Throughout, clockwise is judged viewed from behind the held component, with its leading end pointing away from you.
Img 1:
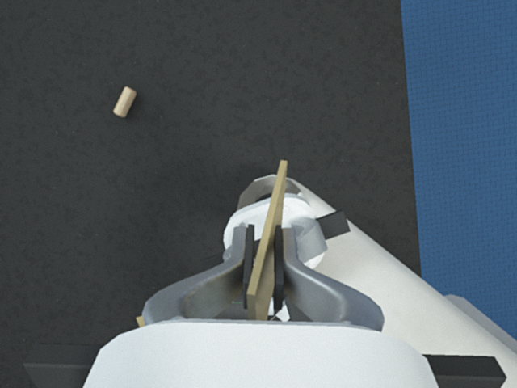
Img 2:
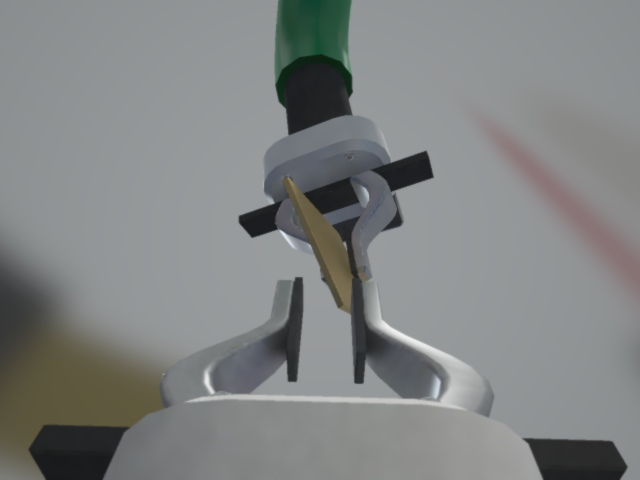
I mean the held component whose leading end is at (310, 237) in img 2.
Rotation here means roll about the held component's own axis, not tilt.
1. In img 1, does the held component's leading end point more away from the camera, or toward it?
away
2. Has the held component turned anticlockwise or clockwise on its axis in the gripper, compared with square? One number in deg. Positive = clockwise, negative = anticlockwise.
11
